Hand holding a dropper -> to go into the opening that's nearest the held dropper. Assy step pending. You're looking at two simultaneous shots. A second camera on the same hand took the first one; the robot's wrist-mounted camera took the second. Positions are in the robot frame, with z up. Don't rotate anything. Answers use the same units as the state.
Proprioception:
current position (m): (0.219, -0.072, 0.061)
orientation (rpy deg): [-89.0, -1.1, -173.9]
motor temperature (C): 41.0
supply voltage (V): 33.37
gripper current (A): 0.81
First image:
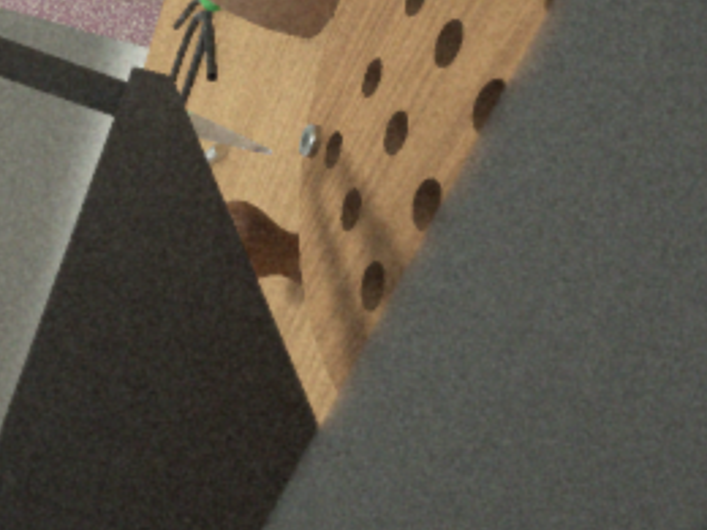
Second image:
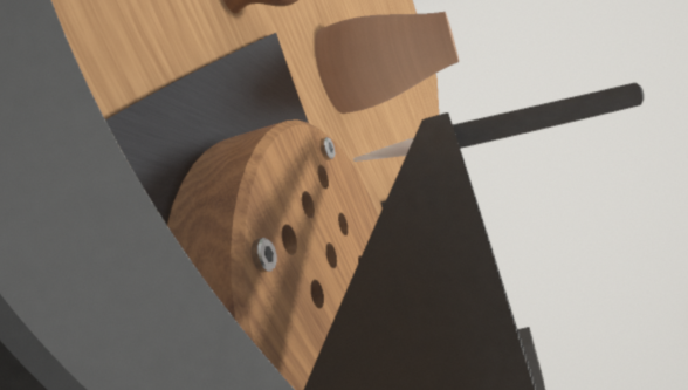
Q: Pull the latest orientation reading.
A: [-89.0, -1.1, -173.9]
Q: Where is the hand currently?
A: (0.219, -0.072, 0.061)
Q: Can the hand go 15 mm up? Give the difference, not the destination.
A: (0.000, 0.000, 0.015)
